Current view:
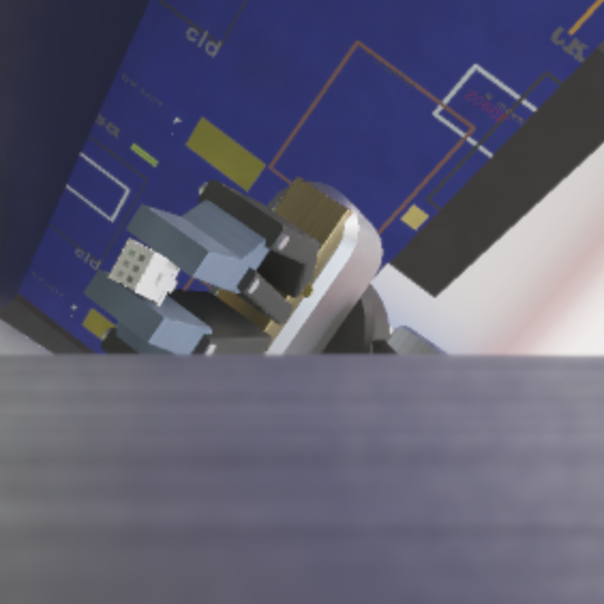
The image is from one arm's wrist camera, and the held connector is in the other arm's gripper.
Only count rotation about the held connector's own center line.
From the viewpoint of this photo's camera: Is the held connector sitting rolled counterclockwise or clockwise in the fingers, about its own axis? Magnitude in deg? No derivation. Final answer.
7° counterclockwise

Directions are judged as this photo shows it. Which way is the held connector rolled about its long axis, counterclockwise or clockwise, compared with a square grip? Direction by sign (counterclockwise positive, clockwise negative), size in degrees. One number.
7
